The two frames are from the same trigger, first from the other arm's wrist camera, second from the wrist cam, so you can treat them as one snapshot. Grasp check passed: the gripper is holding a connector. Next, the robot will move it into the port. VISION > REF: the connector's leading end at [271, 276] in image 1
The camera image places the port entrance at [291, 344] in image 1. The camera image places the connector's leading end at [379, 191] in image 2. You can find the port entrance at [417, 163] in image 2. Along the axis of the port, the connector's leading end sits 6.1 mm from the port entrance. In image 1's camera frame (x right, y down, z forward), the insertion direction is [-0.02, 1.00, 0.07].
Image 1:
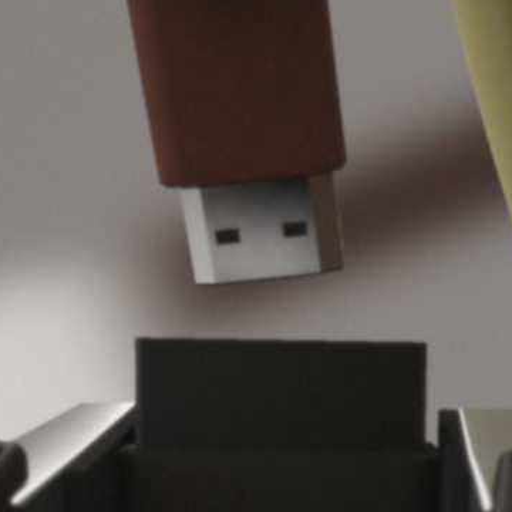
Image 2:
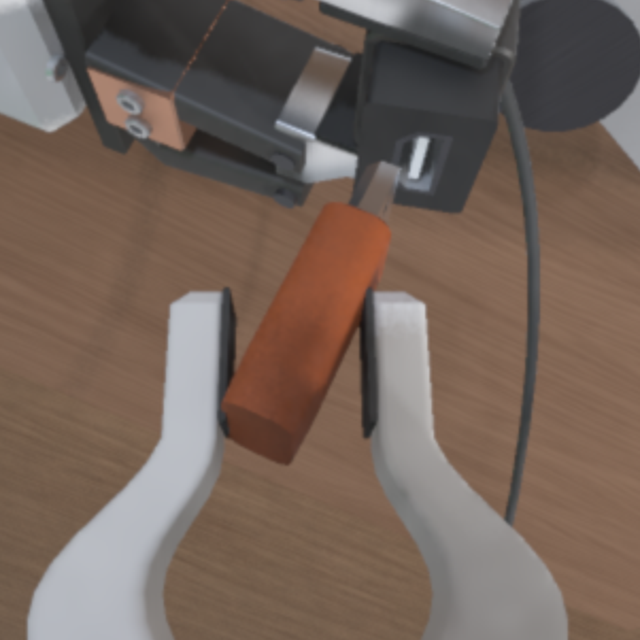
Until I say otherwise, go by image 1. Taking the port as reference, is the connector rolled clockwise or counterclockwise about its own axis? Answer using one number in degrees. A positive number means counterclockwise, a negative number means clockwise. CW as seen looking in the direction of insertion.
1
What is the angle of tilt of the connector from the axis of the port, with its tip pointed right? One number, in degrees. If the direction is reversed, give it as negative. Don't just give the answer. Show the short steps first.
Tip at [271, 276]
20 mm back along its center line: [237, 48]
If it were straight, that would be at [272, 60]
The difference has a component of 33.8 px left
At about 11.22 px/mm, that's 33.8 / 11.22 = 3.0 mm
Its tail end leans asin(3.0 / 20) = 9° that way, so its tip points right
Answer: 9
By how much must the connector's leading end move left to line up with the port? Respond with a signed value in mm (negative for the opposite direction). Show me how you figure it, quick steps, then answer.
Tip at [271, 276], port at [291, 344]
Gap along the axis ≈ 6.1 mm
Pushed straight in, it lands at [270, 341]
Its miss has a component of 20.8 px left
Scale that way ≈ 10.35 px/mm
Offset = 20.8 / 10.35 = 2.0 mm
Answer: -2.0
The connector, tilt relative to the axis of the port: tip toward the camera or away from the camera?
Away
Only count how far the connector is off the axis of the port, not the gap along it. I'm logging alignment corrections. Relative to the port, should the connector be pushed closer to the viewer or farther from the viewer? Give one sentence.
It should be pushed farther from the viewer.
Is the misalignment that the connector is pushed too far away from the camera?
No
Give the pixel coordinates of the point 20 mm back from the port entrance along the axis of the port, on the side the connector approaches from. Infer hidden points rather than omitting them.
[292, 140]
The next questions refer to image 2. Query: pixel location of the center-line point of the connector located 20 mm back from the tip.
[321, 307]
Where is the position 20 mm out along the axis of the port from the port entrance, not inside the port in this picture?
[399, 292]
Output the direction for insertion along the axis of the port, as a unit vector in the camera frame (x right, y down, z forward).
[0.18, -0.90, 0.40]
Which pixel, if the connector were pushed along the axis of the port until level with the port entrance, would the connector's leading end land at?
[385, 153]
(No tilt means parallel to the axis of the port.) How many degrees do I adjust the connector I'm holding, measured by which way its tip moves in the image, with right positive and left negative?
-14°
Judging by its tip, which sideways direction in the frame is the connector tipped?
Right
